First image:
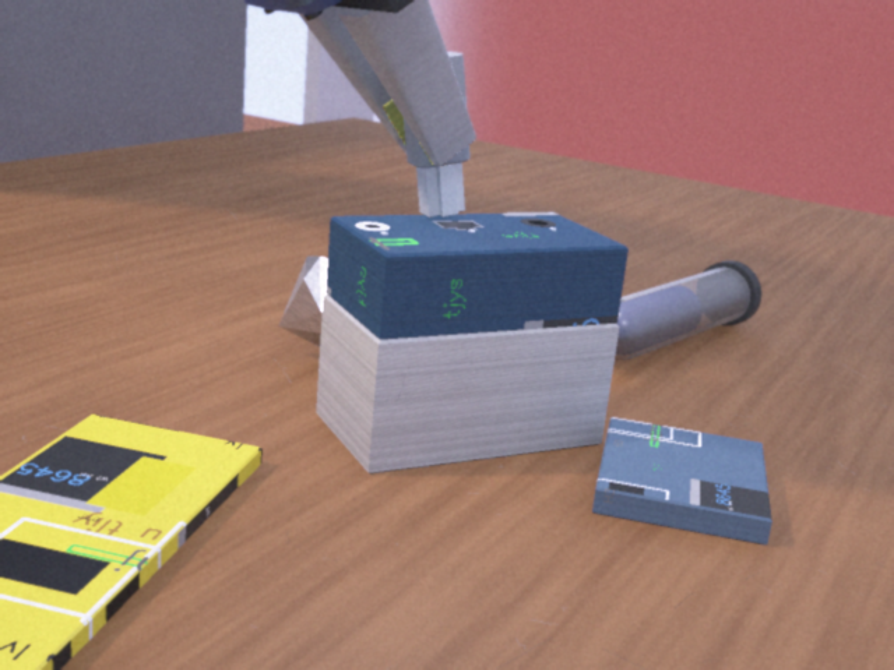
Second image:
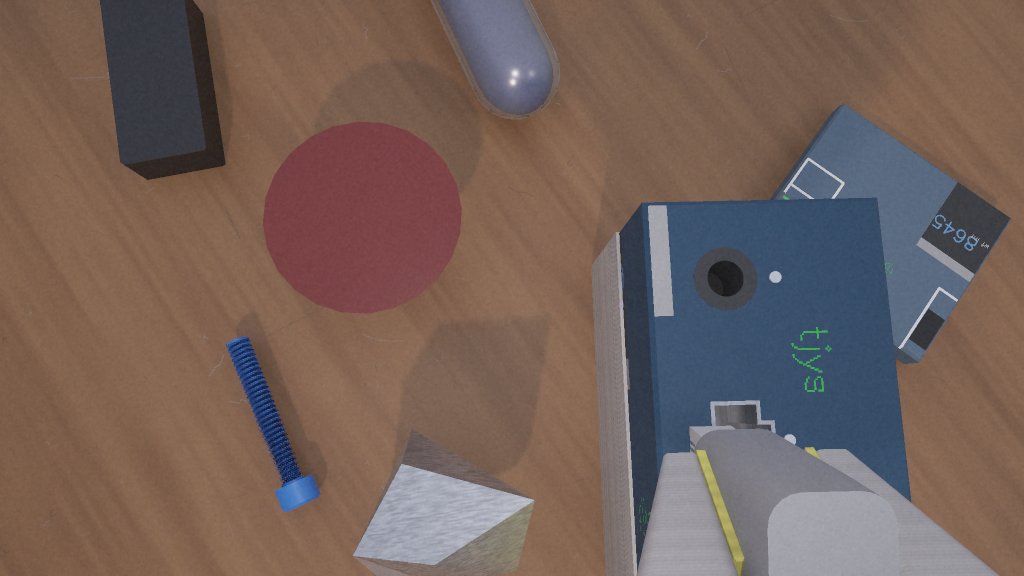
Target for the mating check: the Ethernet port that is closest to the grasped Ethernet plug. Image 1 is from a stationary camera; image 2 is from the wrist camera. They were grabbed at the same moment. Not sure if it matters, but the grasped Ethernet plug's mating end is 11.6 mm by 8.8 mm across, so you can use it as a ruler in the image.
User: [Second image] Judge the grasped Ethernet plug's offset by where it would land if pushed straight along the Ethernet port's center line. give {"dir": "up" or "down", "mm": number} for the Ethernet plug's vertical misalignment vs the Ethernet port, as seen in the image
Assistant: {"dir": "down", "mm": 4.1}

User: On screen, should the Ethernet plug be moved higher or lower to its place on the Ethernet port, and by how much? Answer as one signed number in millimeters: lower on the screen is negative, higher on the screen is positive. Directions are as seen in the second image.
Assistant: +4.1 mm

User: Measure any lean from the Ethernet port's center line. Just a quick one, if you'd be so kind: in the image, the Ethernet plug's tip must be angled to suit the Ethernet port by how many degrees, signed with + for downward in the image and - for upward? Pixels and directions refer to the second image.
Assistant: +10°

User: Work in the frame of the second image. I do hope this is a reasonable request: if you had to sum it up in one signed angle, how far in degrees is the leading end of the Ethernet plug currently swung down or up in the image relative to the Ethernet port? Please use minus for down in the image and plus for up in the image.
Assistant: +10°

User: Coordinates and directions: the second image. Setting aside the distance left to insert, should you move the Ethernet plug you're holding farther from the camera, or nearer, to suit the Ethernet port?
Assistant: Farther
